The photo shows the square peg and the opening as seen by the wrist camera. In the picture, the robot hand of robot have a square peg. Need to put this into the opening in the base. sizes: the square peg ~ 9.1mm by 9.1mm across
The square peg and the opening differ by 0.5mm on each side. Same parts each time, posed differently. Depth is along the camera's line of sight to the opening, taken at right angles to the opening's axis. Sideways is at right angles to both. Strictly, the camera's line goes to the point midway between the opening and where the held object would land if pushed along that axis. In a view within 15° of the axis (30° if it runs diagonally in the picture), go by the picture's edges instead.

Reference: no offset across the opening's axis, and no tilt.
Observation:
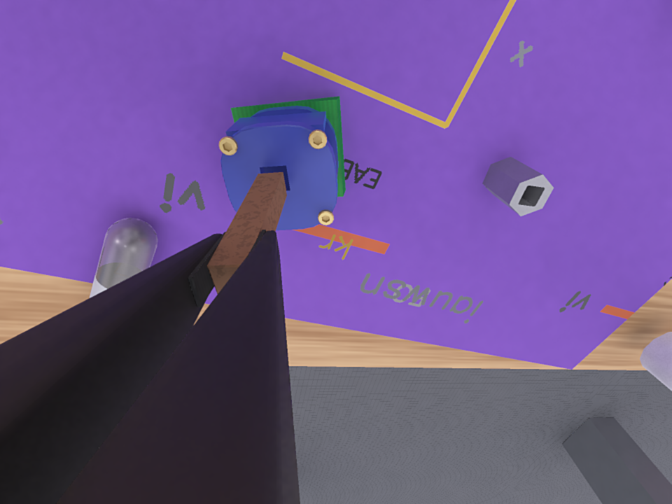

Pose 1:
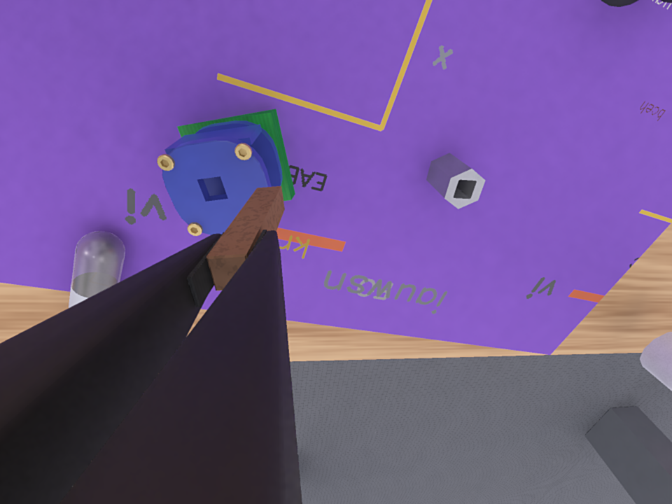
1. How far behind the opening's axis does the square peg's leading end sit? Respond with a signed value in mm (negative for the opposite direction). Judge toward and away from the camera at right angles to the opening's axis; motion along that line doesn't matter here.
-18.8

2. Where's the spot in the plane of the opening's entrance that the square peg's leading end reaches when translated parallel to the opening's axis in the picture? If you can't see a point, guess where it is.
(277, 182)

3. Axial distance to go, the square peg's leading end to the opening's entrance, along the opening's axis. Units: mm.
15.5 mm
